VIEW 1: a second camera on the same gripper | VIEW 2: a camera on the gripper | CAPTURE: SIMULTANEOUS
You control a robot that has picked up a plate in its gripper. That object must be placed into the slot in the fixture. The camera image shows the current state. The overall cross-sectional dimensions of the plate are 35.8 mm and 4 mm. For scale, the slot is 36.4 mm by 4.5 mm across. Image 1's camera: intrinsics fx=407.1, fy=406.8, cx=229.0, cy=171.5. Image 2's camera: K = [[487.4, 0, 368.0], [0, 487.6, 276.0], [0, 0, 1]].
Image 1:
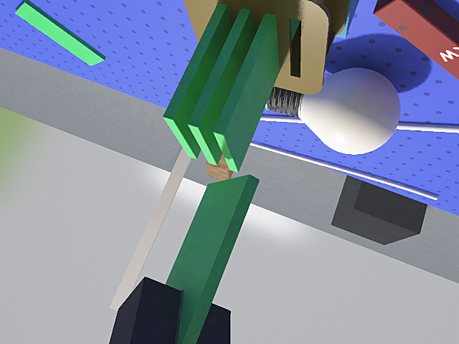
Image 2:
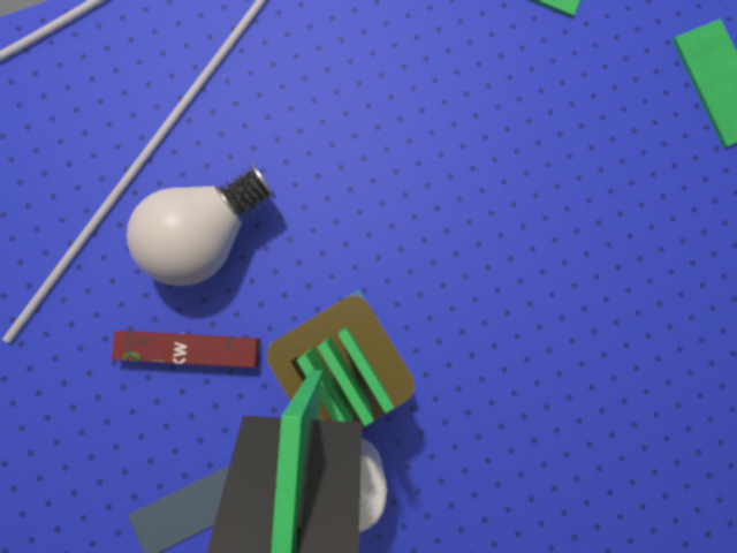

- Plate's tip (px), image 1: (231, 181)
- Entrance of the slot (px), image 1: (295, 50)
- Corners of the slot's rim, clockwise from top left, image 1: (289, 17), (301, 20), (300, 77), (290, 75)
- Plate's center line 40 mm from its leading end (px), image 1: (185, 292)
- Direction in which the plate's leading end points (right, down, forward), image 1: [0.37, -0.89, 0.27]
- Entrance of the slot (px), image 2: (312, 390)
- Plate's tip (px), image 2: (313, 419)
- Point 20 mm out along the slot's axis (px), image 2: (309, 397)
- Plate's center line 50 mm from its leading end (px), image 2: (300, 459)
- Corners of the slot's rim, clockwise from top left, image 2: (289, 361), (297, 356), (336, 420), (328, 425)
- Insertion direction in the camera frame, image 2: [-0.04, 0.08, 1.00]
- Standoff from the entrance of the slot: 60.2 mm
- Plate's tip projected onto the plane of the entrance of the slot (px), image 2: (321, 393)
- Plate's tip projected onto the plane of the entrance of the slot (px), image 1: (287, 43)
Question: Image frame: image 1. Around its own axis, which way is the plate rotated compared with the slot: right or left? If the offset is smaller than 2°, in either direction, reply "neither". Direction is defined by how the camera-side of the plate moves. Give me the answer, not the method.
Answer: Right
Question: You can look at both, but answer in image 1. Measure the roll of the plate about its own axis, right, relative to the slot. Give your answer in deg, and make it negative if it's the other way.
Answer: 35
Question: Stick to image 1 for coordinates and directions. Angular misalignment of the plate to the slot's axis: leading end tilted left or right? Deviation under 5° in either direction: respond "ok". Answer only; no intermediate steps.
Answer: ok
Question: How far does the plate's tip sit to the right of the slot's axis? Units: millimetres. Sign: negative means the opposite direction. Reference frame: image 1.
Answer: -3.8
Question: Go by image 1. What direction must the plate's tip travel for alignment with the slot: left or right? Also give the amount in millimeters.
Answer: Right, 3.8 mm
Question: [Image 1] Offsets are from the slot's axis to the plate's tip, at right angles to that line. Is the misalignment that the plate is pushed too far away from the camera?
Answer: No
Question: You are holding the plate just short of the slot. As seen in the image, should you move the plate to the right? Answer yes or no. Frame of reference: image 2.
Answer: No
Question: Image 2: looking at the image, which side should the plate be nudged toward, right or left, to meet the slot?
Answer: left
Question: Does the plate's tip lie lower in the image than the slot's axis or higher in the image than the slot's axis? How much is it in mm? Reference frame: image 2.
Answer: Lower, 1.4 mm
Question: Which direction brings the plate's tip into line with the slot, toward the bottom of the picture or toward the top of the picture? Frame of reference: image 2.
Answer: Up
